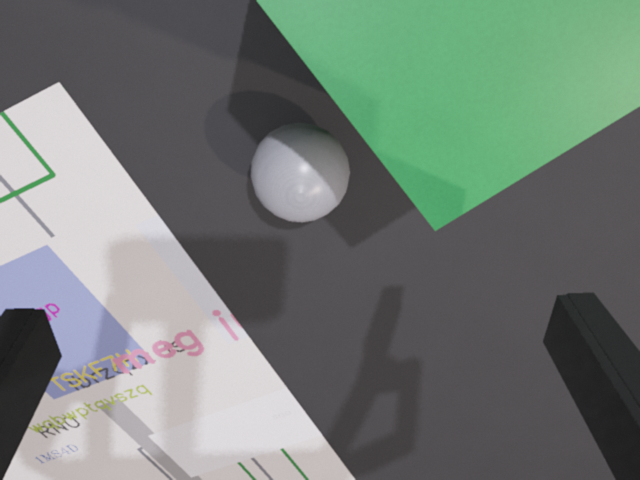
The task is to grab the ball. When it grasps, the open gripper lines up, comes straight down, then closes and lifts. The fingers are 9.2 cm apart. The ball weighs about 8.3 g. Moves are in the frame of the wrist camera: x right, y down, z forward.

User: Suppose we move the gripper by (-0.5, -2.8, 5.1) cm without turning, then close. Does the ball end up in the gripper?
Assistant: No

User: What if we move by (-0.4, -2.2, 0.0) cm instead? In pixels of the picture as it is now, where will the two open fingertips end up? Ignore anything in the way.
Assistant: (34, 212) and (528, 201)

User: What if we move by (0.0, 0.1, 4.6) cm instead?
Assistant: (140, 306) and (479, 296)

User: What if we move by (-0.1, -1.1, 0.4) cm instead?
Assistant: (61, 273) and (535, 261)

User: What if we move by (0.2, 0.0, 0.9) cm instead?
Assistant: (85, 324) and (540, 311)

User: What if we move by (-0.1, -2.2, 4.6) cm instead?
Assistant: (134, 220) and (474, 212)
